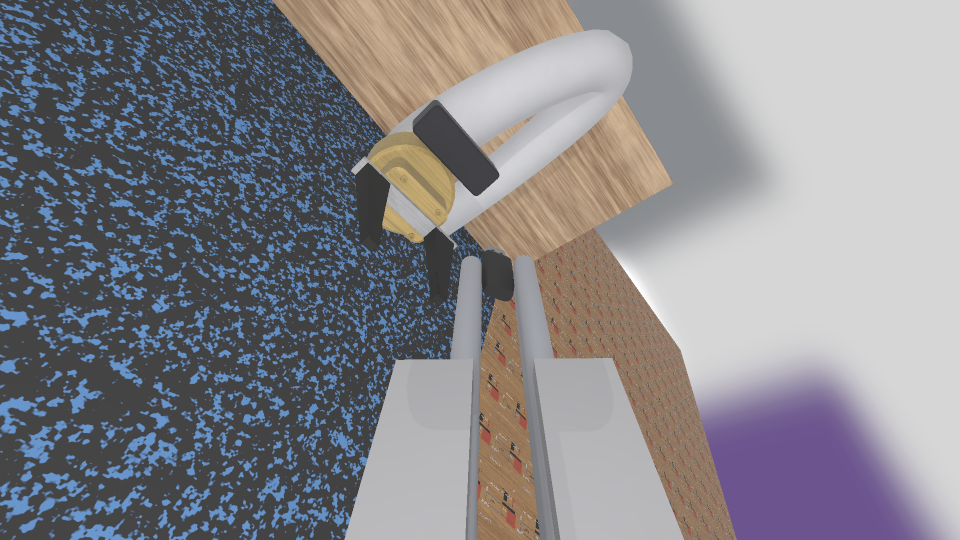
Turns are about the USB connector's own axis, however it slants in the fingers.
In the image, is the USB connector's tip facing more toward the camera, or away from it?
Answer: Away
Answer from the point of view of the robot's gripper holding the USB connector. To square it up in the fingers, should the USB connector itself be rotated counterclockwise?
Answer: Yes
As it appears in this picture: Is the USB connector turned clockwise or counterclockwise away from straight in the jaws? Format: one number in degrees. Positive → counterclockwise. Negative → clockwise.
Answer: -25
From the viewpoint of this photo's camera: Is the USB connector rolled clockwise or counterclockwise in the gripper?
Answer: Clockwise
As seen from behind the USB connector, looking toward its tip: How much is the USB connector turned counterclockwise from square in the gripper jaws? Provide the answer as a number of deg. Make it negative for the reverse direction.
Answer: -25
